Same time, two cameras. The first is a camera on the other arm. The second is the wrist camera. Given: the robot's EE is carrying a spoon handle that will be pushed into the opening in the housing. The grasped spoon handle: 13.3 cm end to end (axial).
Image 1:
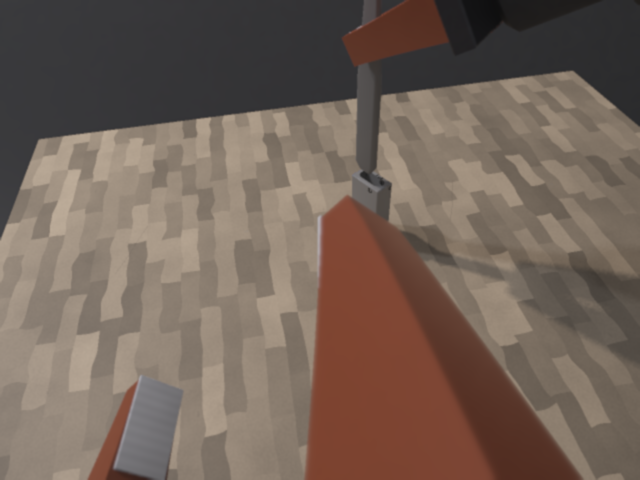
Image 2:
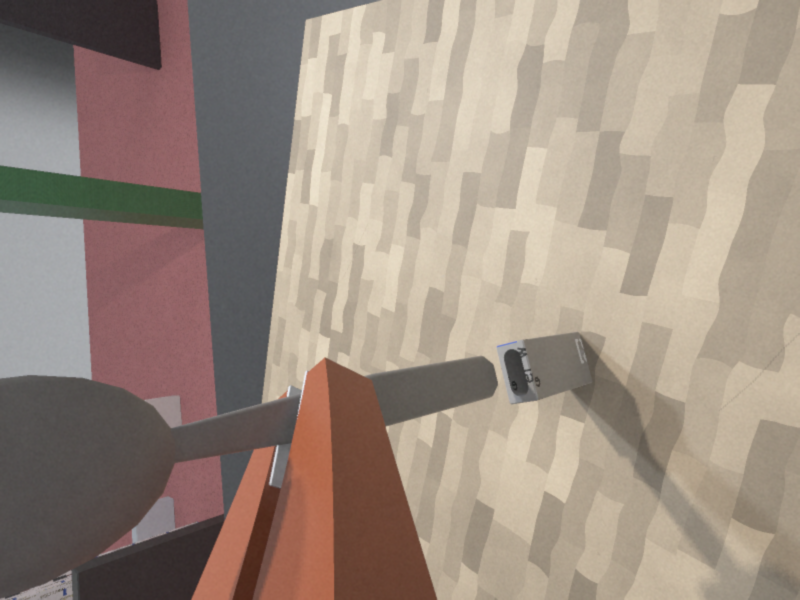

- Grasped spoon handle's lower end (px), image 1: [365, 169]
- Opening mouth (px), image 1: [371, 178]
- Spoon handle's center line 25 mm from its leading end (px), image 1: [367, 124]
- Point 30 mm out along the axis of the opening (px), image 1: [374, 125]
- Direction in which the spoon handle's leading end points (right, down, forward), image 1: [0.03, 0.71, 0.70]
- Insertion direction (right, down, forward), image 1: [0.03, 0.71, 0.70]
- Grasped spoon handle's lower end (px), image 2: [492, 374]
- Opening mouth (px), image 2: [515, 372]
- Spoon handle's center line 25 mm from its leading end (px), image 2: [437, 387]
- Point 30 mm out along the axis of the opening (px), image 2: [453, 387]
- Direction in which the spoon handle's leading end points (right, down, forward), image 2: [0.70, -0.02, 0.71]
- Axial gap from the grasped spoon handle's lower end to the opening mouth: 0.0067 m
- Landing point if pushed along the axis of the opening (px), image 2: [505, 372]
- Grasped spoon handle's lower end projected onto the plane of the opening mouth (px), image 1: [365, 181]

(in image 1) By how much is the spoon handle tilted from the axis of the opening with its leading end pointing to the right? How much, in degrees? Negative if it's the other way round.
0.0

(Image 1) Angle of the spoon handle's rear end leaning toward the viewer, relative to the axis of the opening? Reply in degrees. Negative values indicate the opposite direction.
-0.1

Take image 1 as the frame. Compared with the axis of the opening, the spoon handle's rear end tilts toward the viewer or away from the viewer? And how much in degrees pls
0.1° away

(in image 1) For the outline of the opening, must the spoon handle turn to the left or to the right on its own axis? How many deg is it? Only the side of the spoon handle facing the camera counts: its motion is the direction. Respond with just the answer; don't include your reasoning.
0.0°

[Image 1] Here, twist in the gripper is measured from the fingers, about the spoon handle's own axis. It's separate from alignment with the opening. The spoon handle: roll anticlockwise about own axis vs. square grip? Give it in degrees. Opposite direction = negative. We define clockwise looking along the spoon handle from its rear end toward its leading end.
-18.3

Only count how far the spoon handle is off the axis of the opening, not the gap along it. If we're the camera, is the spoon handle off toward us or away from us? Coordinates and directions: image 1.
toward us

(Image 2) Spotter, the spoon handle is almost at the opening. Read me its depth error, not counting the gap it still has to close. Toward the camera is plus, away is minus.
-3.6 mm

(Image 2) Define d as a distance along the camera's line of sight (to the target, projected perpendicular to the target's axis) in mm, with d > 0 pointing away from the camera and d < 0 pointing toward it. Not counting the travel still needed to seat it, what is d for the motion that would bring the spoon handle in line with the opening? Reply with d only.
-3.6
